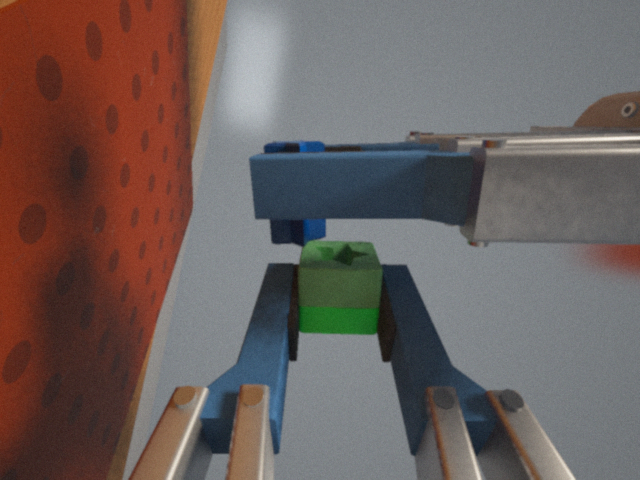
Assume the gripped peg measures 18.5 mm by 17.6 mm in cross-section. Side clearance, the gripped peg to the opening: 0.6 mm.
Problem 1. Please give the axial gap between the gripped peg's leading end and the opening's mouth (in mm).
5
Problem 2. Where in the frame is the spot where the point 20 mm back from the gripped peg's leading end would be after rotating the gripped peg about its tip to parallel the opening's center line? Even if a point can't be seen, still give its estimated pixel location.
[296, 179]
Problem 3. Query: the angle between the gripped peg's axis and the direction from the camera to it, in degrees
70
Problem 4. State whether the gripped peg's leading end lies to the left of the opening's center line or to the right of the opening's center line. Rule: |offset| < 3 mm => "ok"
Left
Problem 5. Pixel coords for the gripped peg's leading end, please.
[297, 239]
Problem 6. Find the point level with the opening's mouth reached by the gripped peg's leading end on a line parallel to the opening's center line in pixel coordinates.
[297, 253]
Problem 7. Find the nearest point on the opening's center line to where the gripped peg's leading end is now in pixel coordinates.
[339, 239]
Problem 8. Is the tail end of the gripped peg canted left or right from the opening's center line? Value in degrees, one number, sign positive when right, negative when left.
-2
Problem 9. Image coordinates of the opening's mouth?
[339, 253]
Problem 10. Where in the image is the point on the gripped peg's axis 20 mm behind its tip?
[294, 179]
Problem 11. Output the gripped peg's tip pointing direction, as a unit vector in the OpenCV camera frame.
[0.02, 0.94, 0.35]
